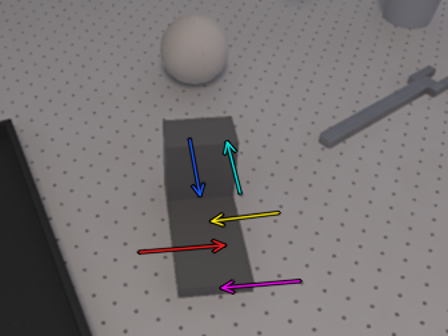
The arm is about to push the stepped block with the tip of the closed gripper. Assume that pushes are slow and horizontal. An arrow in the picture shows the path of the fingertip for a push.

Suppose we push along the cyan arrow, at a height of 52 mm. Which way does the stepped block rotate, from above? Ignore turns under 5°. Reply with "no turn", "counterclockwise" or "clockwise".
counterclockwise
